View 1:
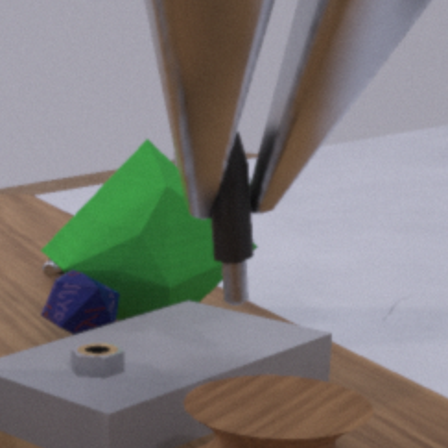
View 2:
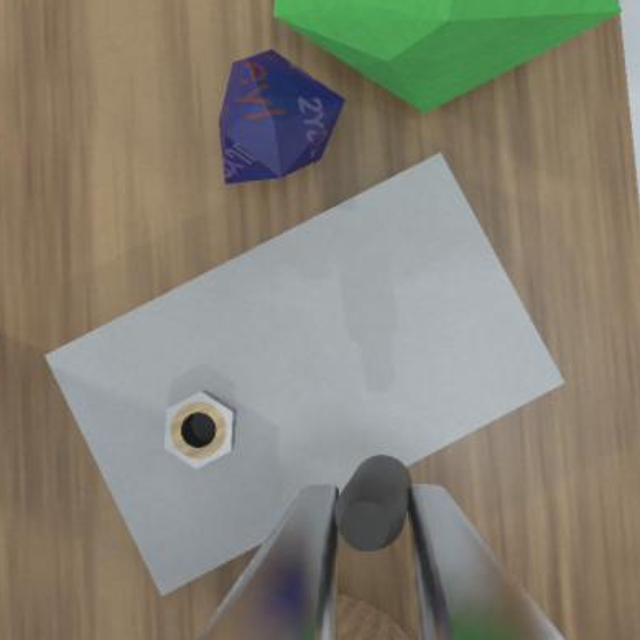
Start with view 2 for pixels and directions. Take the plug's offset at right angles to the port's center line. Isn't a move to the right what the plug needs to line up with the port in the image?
No

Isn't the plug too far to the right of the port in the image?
Yes

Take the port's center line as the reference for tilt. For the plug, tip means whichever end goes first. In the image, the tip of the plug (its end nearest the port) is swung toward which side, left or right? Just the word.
right

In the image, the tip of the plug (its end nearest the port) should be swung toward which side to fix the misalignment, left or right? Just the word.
left

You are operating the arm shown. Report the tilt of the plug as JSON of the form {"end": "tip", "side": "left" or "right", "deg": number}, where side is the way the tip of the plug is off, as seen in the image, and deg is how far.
{"end": "tip", "side": "right", "deg": 6}

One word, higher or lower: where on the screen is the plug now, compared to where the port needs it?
lower

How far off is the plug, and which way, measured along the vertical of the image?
6 mm toward the bottom

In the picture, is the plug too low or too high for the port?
It's too low in the picture.
